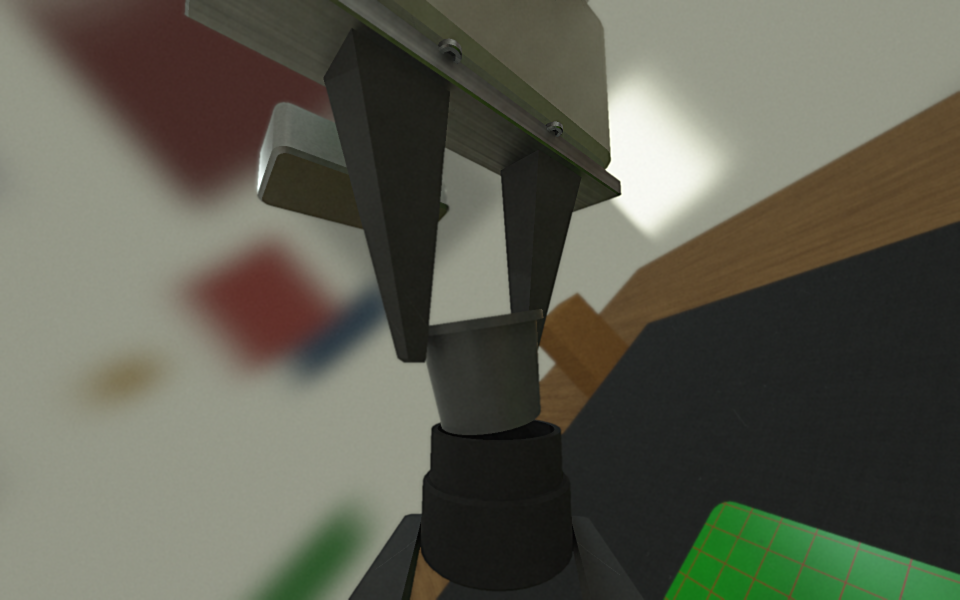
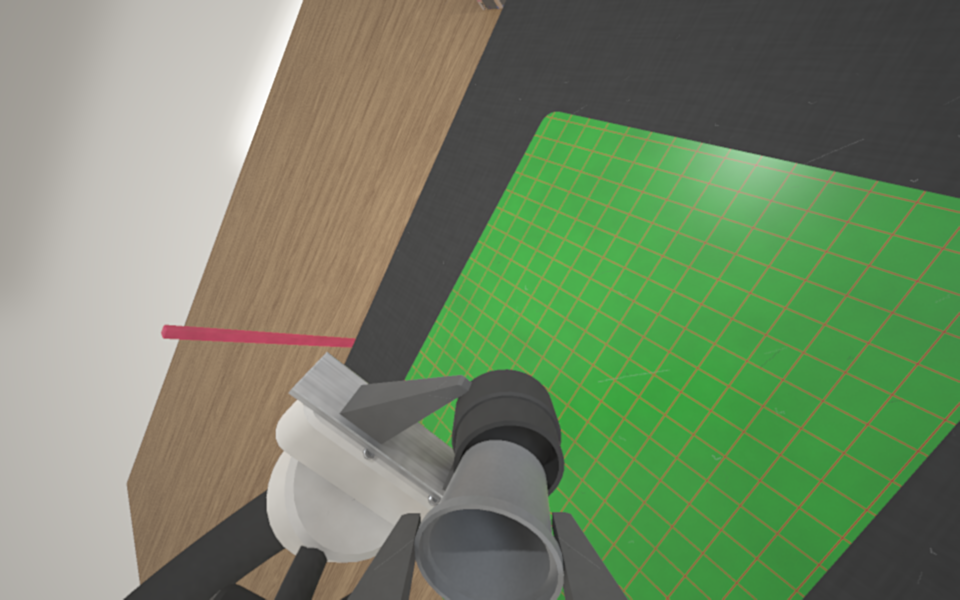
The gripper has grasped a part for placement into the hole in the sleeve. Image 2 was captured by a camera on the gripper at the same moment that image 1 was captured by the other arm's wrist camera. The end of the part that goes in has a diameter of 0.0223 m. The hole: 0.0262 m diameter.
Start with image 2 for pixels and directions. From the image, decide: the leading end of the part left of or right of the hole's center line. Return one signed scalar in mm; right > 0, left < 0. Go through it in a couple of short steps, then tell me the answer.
Leading end at (501, 477), hole at (509, 467)
Gap along the axis ≈ 2.5 mm
Pushed straight in, it lands at (501, 469)
Its miss has a component of 7.8 px left
Scale that way ≈ 3.82 px/mm
Offset = 7.8 / 3.82 = 2.0 mm
=> -2.0

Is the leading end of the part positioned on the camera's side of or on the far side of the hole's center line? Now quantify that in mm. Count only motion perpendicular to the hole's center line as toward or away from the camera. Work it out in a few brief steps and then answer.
Image 2: leading end at (501, 477), hole at (509, 467)
Image 1: leading end at (491, 416), hole at (495, 426)
Let g be the gap along the axis, d the offset away from image 2's camera, and s the offset to the right in image 2
s ≈ -2.0 mm
In image 2 it looks 2.1 mm out along the axis: 0.69 g + 0.72 d + 0.01 s = 2.1
In image 1 it looks 2.2 mm out along the axis: 0.98 g - 0.12 d + 0.13 s = 2.2
Solving: g = 2.6 mm, d = 0.5 mm
=> far side, 0.5 mm

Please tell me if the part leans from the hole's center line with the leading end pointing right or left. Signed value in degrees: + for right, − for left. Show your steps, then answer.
Leading end at (501, 477)
20 mm back along its center line: (487, 554)
If it were straight, that would be at (506, 557)
The difference has a component of 18.9 px left
At about 5.01 px/mm, that's 18.9 / 5.01 = 3.8 mm
Its tail end leans asin(3.8 / 20) = 11° that way, so its leading end points right
=> 11
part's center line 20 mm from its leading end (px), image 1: (478, 327)
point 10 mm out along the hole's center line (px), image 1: (495, 381)
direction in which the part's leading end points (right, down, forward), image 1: [0.14, 0.99, -0.05]
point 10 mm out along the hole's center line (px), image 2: (512, 500)
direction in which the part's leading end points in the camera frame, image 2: [0.19, -0.28, 0.94]
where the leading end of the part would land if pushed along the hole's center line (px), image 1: (491, 428)
